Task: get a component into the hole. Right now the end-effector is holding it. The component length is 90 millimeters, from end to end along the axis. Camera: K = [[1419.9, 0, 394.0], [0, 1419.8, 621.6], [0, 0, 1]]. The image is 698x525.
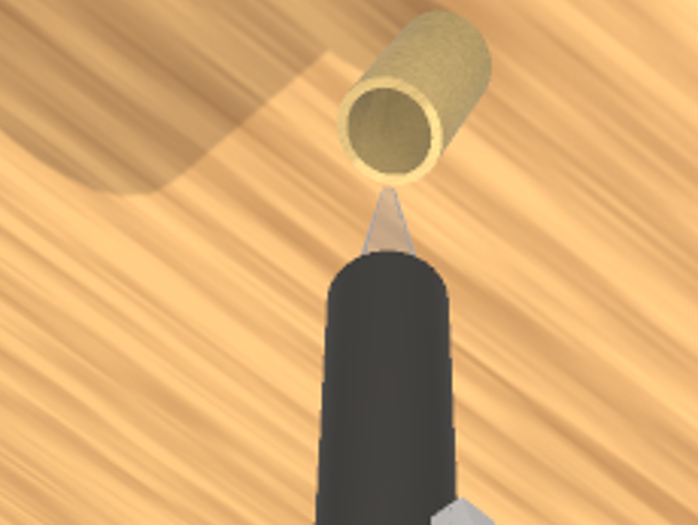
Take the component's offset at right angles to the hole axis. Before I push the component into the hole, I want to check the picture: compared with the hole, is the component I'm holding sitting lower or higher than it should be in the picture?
lower

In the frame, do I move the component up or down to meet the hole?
up

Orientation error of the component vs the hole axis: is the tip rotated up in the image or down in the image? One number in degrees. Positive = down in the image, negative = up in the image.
-5.5

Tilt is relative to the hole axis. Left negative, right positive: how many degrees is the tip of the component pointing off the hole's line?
-17.7°

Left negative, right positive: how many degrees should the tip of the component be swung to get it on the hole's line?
17.7°
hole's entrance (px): [389, 132]
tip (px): [388, 192]
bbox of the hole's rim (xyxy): [347, 87, 431, 175]
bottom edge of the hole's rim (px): [389, 174]
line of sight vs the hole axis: 29.1°
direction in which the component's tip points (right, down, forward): [0.00, -0.74, 0.67]
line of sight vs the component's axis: 30.9°
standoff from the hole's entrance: 15.4 mm
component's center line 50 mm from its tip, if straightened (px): [252, 381]
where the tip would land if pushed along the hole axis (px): [420, 147]
